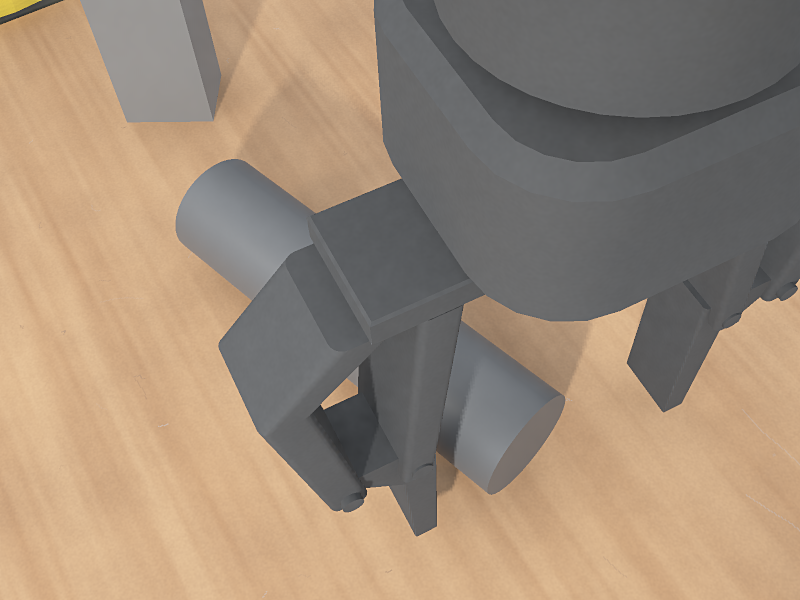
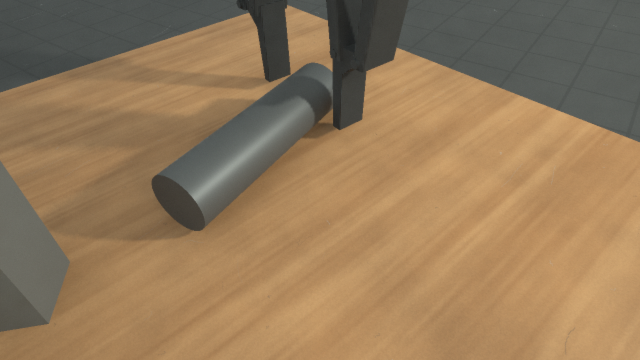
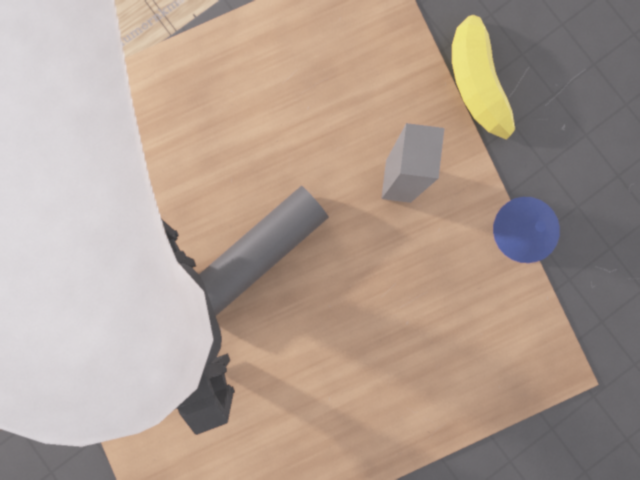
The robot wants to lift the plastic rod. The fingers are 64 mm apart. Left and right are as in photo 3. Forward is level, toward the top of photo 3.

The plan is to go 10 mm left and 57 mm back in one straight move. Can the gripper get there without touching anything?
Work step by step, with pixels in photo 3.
Path of the gripper's tip: [201, 313] to [185, 396]
Height above the table: 6 mm to 6 mm
After 10 mm, a finger hits the plastic rod at [191, 281].
Answer: No.
